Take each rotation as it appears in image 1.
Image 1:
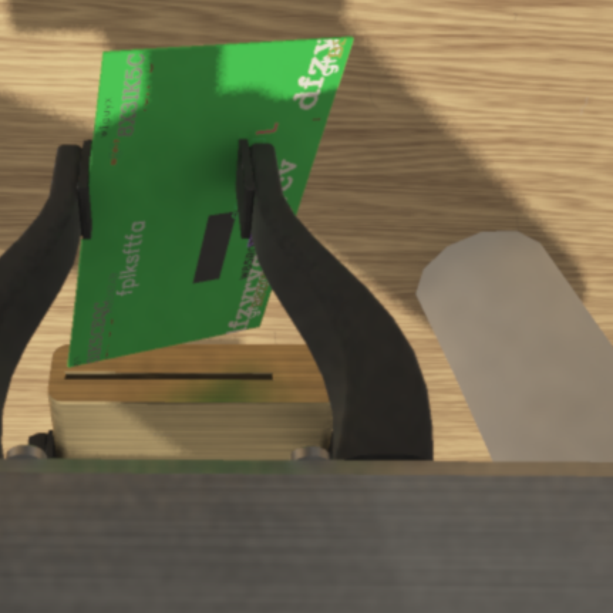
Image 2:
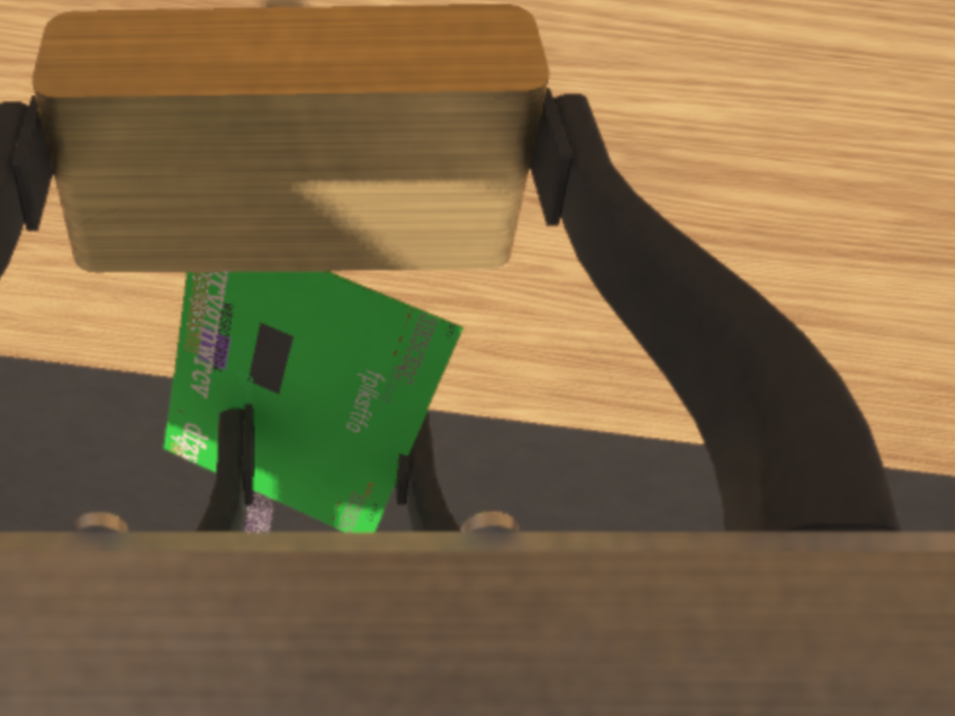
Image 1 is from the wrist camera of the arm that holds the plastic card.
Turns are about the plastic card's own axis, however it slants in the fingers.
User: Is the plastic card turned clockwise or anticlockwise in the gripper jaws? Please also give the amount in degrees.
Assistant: anticlockwise, 23°
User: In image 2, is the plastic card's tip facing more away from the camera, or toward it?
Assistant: toward
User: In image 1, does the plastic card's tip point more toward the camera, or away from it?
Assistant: away
